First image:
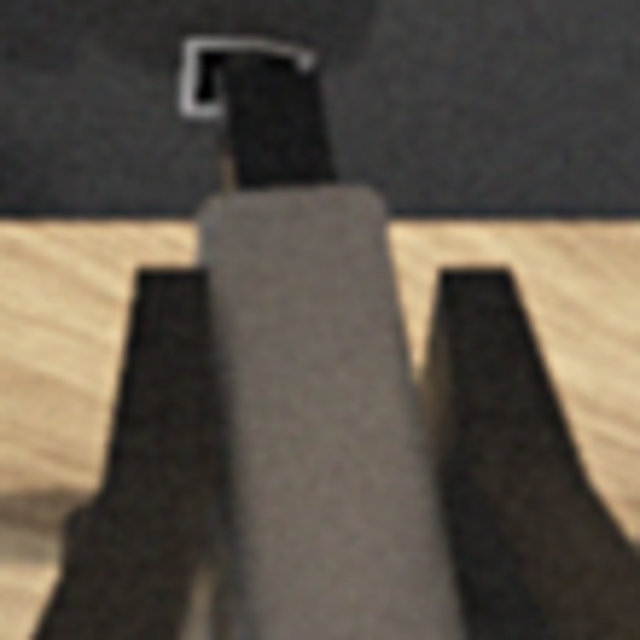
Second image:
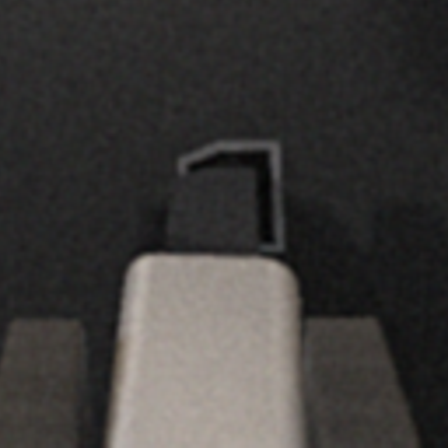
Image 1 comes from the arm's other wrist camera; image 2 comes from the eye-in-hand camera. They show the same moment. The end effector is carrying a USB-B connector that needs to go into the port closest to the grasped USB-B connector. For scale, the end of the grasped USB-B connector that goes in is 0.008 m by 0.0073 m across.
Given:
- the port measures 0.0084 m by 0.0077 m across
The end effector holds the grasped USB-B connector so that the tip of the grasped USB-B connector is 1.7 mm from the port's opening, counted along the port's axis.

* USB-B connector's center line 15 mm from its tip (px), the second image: (211, 344)
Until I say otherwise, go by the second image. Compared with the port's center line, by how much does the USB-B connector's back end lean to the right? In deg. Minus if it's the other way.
-4.8
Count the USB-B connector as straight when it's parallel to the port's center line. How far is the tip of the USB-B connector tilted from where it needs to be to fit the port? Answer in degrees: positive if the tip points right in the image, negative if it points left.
+4.8°
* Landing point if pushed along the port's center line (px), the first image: (265, 77)
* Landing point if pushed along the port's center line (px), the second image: (214, 197)
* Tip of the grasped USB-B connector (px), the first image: (266, 97)
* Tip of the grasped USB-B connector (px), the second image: (215, 208)
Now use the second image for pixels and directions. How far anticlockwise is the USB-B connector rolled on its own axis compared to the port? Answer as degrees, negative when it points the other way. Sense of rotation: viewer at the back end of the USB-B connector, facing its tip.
0.0
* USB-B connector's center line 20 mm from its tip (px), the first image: (300, 326)
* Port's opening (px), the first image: (245, 77)
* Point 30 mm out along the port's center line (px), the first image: (257, 460)
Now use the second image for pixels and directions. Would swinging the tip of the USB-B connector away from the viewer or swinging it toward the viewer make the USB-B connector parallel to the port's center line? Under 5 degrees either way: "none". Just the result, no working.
Away
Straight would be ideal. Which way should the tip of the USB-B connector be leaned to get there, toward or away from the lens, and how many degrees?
Away from the lens, 7.9°
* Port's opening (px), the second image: (230, 196)
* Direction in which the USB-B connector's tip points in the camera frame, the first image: [-0.07, -0.84, 0.54]
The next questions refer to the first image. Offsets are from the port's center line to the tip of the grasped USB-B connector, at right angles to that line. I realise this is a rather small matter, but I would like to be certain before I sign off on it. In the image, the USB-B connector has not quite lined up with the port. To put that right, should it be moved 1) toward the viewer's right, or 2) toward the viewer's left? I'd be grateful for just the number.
2
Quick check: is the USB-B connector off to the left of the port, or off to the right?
It's off to the right.
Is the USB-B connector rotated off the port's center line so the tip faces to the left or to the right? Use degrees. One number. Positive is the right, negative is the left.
-4.9
